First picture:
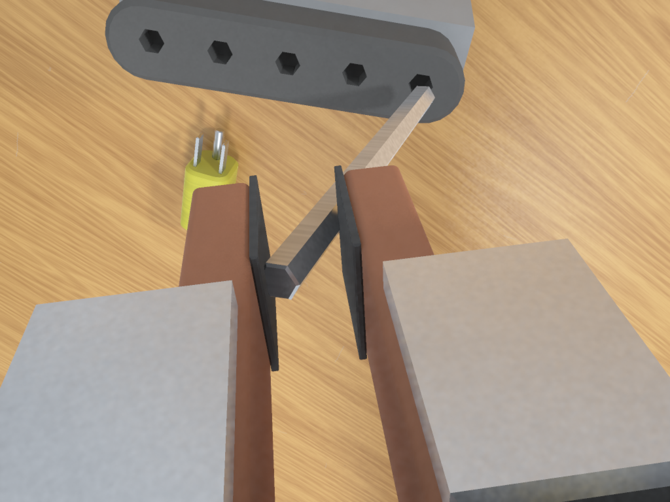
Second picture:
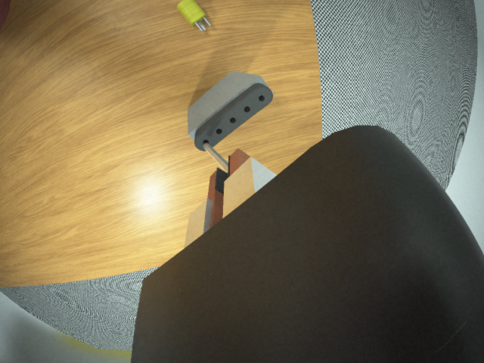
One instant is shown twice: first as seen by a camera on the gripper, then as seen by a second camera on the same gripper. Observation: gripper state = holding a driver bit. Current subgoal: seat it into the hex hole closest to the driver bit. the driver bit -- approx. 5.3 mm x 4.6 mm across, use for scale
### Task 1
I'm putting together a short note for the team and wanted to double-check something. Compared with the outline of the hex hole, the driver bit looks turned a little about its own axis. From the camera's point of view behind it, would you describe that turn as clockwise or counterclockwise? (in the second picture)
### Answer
Counterclockwise
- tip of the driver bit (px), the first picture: (423, 96)
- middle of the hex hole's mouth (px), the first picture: (420, 85)
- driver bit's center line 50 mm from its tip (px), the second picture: (225, 166)
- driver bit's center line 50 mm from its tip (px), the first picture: (349, 190)
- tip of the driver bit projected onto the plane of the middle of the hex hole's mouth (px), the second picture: (205, 142)
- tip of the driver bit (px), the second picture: (205, 145)
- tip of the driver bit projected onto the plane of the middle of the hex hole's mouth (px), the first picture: (420, 85)
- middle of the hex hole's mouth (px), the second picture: (205, 142)
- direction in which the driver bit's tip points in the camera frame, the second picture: [-0.40, -0.41, 0.82]
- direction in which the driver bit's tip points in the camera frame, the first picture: [0.34, -0.49, 0.80]
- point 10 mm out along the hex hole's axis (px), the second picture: (206, 147)
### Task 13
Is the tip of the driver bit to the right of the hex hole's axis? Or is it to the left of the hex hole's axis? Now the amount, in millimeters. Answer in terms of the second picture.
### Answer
0.0 mm
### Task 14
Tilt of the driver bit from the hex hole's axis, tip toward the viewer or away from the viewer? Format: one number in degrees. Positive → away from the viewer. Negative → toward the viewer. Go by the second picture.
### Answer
11
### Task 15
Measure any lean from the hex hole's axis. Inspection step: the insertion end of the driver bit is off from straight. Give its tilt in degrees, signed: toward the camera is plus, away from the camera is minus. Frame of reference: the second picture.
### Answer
-11°
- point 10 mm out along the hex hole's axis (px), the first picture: (424, 101)
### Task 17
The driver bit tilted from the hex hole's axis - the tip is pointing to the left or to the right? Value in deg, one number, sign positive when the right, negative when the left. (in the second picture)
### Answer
-14
